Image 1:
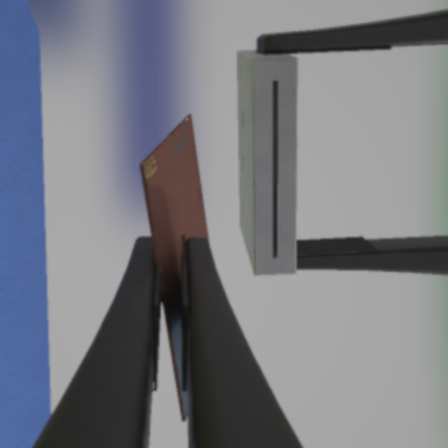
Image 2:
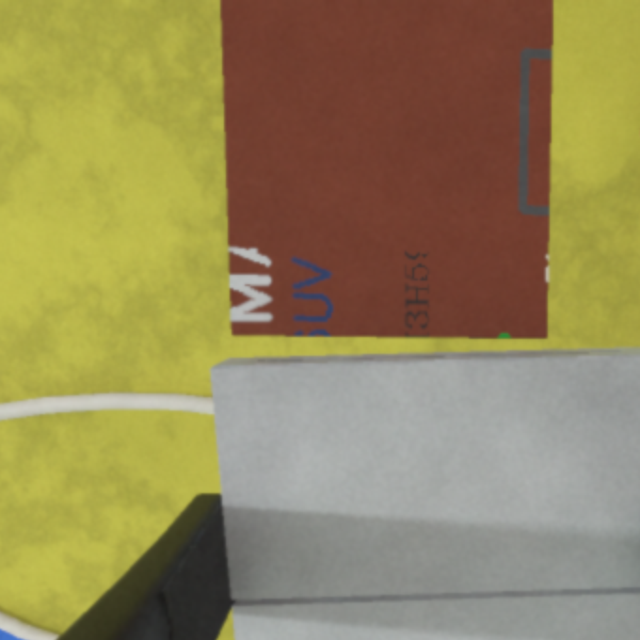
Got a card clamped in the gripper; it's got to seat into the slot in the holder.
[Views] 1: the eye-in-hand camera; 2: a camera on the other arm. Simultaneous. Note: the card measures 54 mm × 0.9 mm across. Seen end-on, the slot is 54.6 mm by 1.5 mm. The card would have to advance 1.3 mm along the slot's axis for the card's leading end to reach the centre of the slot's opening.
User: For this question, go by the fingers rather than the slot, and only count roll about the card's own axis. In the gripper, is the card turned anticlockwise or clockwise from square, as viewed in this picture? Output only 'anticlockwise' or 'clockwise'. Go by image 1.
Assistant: anticlockwise
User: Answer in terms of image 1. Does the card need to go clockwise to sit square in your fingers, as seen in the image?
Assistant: Yes
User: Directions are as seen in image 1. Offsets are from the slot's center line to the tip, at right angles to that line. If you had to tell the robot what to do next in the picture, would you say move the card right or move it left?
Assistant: I'd say move it right.
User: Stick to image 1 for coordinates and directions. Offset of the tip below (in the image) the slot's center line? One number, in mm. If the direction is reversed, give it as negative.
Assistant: 9
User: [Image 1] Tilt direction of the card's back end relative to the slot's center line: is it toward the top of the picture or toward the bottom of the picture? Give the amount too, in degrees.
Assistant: 1° up
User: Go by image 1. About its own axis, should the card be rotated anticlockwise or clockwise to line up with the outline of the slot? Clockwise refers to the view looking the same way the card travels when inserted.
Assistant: Clockwise
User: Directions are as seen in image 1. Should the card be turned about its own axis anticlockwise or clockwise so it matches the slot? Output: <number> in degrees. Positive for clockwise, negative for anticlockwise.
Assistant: 6
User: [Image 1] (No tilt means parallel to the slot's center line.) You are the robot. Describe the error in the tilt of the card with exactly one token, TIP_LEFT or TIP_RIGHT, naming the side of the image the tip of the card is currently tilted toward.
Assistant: TIP_RIGHT
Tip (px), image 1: (202, 202)
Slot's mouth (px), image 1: (275, 173)
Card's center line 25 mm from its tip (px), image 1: (194, 222)
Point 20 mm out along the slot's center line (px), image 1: (284, 188)
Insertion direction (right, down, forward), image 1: [0.02, -0.35, 0.94]
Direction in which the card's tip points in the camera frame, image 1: [0.15, -0.32, 0.94]
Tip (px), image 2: (392, 337)
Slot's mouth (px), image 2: (440, 355)
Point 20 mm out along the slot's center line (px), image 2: (436, 215)
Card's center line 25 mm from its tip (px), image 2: (391, 184)
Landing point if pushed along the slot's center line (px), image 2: (392, 345)
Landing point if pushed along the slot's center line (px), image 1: (202, 201)
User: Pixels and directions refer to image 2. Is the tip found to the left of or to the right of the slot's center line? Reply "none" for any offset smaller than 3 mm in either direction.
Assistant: Left
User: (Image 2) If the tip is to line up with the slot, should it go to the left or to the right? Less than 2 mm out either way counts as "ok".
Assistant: Right
